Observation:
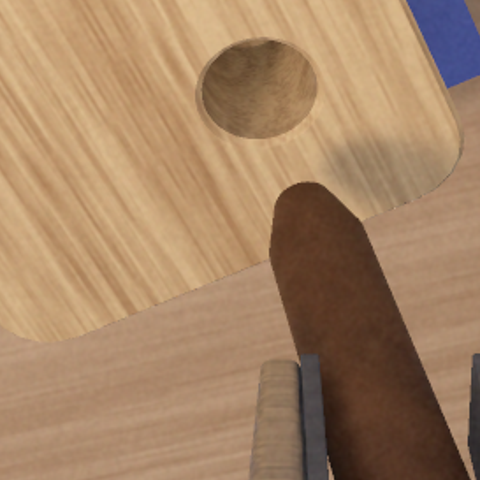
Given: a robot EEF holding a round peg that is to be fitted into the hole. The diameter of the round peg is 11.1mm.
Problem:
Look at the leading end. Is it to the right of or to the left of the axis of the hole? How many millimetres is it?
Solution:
right, 2.7 mm
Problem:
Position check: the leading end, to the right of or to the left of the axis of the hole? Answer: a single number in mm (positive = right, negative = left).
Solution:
2.7
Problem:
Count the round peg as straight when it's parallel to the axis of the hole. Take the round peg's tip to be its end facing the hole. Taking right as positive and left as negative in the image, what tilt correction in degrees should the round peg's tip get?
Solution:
6°
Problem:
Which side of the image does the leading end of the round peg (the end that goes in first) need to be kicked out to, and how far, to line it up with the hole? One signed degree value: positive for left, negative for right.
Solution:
-6°
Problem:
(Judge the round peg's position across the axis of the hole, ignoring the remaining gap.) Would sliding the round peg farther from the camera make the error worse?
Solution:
Yes
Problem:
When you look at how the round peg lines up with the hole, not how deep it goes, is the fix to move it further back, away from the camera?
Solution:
No
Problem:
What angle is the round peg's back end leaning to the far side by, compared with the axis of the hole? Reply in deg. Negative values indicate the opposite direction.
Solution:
3
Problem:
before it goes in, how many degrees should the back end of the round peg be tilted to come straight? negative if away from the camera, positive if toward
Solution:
+3°
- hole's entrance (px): (260, 94)
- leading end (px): (303, 205)
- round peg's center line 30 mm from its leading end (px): (383, 430)
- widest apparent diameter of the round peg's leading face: 60 px
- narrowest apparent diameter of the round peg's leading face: 46 px
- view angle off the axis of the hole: 34°
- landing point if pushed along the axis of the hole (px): (292, 150)
